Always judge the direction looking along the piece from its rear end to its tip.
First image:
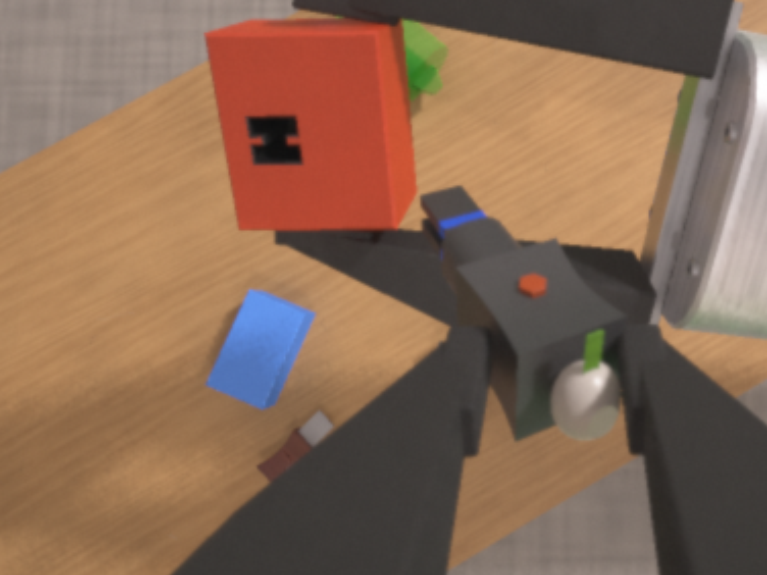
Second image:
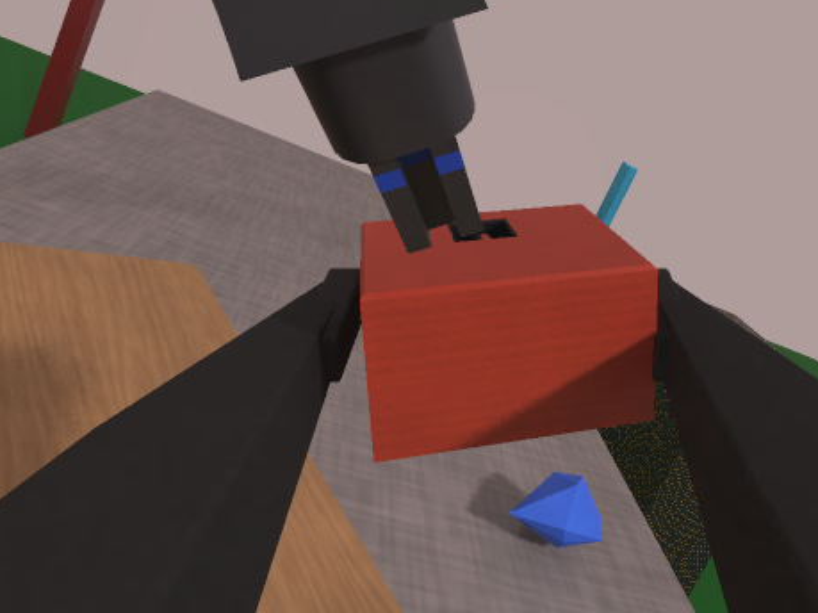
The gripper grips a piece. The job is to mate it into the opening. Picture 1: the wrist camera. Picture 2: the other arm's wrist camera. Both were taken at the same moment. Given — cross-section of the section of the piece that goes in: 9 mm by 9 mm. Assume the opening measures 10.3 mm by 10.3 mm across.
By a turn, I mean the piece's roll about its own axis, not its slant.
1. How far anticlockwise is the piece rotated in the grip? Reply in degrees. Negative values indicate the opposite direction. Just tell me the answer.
-4
